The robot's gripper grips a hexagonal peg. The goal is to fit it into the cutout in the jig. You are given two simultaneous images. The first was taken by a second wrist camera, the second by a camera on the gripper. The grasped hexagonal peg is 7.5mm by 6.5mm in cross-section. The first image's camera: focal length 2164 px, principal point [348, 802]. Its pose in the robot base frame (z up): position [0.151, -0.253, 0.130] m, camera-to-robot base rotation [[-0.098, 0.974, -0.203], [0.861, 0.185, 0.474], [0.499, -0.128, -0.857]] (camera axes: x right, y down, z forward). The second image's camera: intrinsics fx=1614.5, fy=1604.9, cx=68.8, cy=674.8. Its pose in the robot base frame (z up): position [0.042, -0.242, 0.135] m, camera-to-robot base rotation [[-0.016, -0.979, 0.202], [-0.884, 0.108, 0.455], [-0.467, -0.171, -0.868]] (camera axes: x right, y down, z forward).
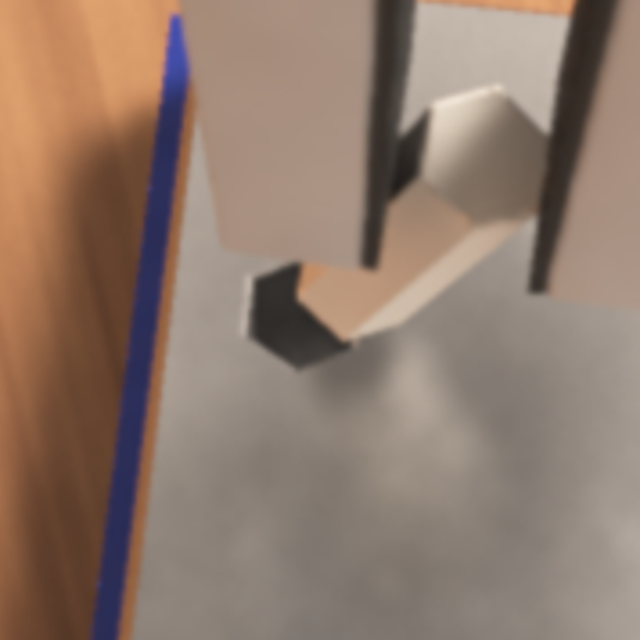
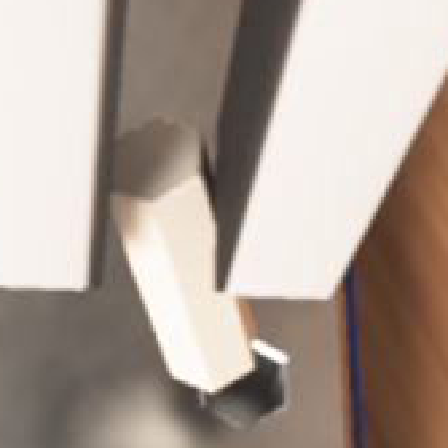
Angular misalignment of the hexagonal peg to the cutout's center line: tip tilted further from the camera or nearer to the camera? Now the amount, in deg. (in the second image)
4 degrees nearer

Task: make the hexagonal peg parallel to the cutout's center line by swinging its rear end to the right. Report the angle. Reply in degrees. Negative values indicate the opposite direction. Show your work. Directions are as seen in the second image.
Tip at [213, 352]
20 mm back along its center line: [166, 202]
If it were straight, that would be at [245, 236]
The difference has a component of 86.0 px to the left
At about 14.49 px/mm, that's 86.0 / 14.49 = 5.9 mm
Its rear end leans asin(5.9 / 20) = 17° that way, so its tip points to the right
=> +17

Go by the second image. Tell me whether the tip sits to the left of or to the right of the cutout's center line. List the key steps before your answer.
Tip at [213, 352], cutout at [244, 382]
Gap along the axis ≈ 5.6 mm
Pushed straight in, it lands at [206, 378]
Its miss has a component of 37.0 px to the left
Scale that way ≈ 11.91 px/mm
Offset = 37.0 / 11.91 = 3.1 mm
=> left

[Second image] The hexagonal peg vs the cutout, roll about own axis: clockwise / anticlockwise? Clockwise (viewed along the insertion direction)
clockwise
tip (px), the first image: [353, 281]
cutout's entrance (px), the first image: [302, 310]
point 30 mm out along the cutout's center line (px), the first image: [301, 53]
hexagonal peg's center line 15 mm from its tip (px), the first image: [427, 212]
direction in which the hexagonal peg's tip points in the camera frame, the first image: [-0.26, 0.02, 0.96]
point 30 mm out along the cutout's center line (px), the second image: [301, 210]
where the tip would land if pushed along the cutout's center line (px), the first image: [351, 320]

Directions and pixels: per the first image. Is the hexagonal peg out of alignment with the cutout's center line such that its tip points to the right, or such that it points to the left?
left

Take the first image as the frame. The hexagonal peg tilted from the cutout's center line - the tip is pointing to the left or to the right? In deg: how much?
14 degrees left
